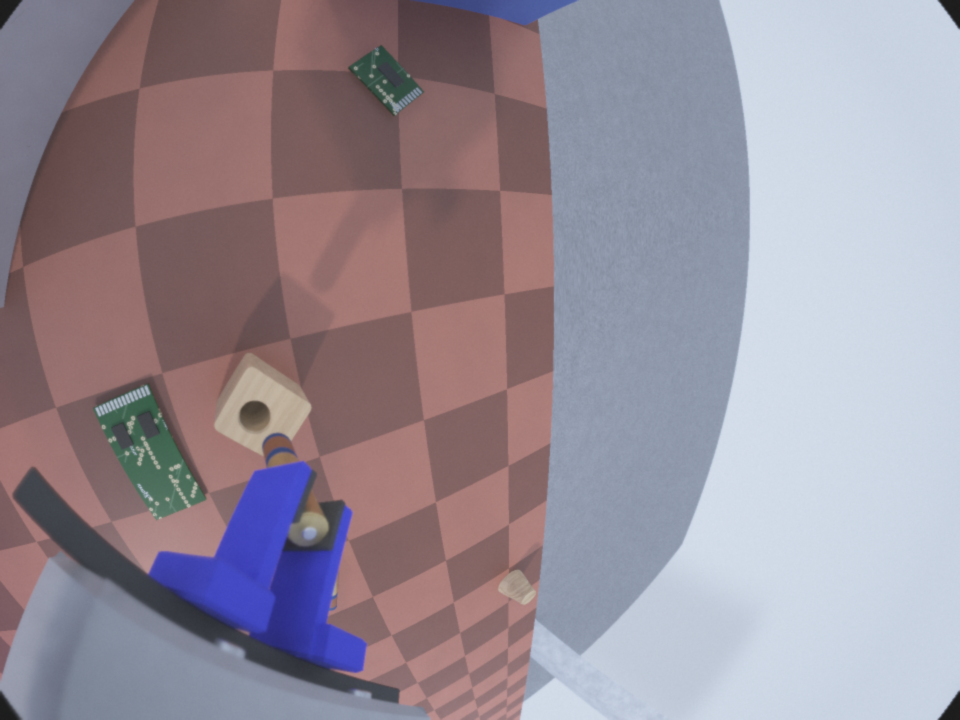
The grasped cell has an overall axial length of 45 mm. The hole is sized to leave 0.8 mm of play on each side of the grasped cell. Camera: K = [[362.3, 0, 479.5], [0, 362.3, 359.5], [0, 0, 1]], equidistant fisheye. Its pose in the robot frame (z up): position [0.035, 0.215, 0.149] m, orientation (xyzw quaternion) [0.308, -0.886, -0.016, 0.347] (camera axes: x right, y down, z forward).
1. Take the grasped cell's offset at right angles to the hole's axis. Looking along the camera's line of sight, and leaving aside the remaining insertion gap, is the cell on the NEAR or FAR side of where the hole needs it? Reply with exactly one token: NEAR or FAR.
FAR

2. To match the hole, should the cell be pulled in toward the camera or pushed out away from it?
Pulled in

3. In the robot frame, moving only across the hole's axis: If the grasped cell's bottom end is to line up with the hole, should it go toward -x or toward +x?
+x

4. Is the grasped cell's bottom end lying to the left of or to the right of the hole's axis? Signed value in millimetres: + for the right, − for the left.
5.2

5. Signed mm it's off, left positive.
-5.2 mm

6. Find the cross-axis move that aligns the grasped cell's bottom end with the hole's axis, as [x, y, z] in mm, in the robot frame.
[7.8, -0.6, 0.0]

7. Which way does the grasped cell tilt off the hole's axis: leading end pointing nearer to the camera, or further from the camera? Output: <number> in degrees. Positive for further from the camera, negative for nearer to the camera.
-0.9

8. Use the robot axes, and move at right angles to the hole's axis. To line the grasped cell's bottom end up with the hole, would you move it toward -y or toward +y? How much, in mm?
-y, 0.6 mm

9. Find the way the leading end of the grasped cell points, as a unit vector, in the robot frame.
[0.02, -0.01, -1.00]

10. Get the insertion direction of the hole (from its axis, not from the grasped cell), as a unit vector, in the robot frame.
[0.00, 0.00, -1.00]
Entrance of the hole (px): (255, 416)
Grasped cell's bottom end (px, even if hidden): (276, 446)
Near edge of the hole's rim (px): (251, 401)
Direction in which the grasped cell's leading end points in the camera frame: [-0.61, -0.25, 0.75]

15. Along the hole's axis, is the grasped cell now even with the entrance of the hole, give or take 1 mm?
No
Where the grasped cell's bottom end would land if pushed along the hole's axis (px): (271, 428)
